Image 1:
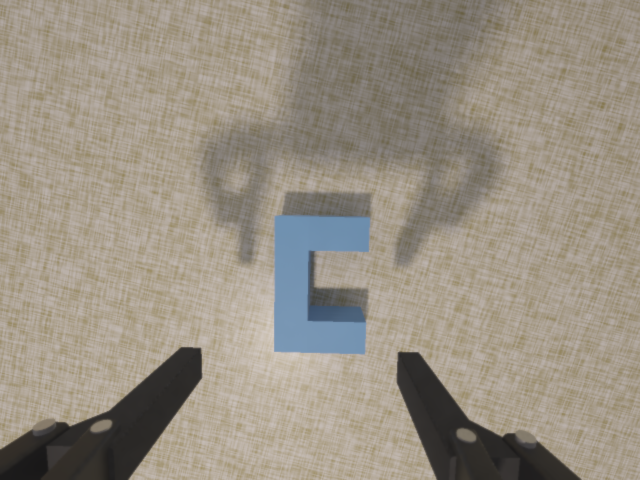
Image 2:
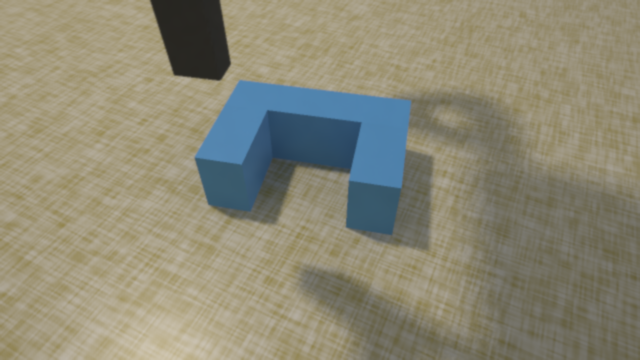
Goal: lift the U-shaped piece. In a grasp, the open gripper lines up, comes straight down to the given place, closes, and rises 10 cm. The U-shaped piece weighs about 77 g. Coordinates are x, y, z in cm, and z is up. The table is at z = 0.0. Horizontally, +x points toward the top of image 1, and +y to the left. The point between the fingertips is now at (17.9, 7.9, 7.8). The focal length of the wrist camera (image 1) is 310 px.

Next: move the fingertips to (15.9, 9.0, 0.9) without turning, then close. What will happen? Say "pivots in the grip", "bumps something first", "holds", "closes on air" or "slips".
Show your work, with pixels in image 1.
Open fingertips: (227, 340) and (354, 343)
Their height above the table: 0.9 cm
Way in: a finger hits the U-shaped piece at (358, 346).
Answer: bumps something first

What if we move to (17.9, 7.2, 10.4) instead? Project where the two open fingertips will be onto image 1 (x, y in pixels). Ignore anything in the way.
(192, 399) and (432, 405)

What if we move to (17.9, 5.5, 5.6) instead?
(265, 341) and (434, 345)
